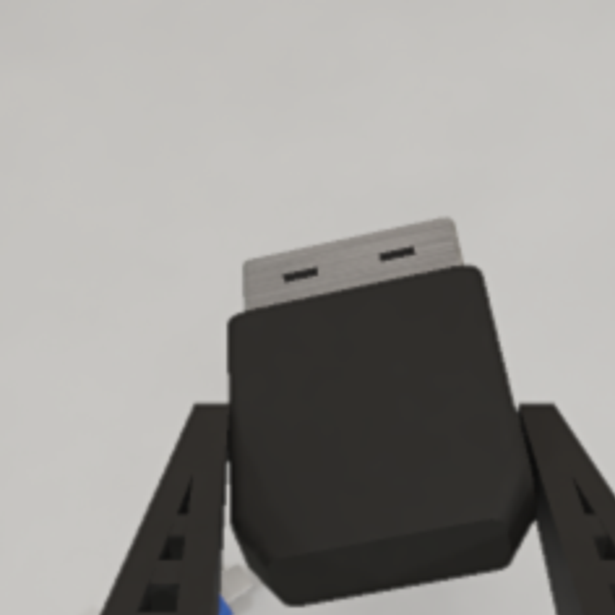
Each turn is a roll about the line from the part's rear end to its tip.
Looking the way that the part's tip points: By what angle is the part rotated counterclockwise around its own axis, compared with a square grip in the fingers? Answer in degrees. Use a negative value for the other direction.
14

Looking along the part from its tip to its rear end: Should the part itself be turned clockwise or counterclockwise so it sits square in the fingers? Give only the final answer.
Counterclockwise

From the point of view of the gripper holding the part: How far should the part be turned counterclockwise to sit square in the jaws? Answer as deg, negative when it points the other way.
-14

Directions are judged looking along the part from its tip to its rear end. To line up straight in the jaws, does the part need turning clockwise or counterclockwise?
Counterclockwise
